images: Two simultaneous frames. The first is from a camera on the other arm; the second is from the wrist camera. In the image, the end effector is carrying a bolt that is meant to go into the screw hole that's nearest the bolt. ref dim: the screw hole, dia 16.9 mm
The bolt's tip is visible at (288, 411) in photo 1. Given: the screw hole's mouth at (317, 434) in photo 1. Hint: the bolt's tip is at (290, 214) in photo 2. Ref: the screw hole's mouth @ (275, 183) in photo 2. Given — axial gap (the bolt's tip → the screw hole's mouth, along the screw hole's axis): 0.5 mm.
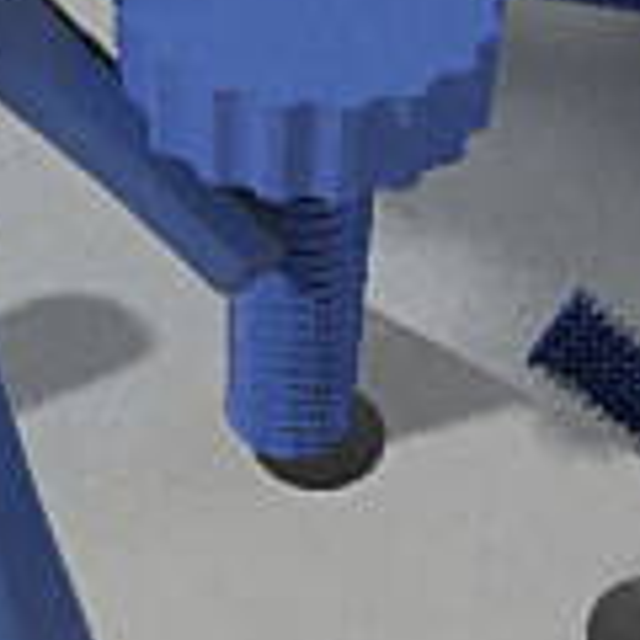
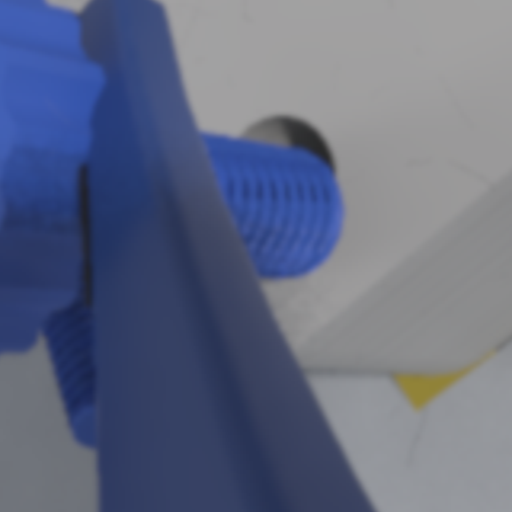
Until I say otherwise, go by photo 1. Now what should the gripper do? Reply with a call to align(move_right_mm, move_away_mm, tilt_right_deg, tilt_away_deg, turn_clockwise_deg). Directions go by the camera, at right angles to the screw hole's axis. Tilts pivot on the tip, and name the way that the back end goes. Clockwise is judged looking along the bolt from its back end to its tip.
align(3.7, -2.9, -1, -2, 0)
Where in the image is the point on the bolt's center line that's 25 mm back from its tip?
(297, 267)
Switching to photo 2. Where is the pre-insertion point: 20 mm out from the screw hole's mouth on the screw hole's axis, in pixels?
(174, 161)
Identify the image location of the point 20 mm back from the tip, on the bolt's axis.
(183, 200)
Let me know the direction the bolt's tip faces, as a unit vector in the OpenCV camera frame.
[0.72, 0.11, 0.68]
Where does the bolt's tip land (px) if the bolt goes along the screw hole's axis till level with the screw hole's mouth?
(292, 215)
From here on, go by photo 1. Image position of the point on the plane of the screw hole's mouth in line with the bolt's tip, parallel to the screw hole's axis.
(288, 414)
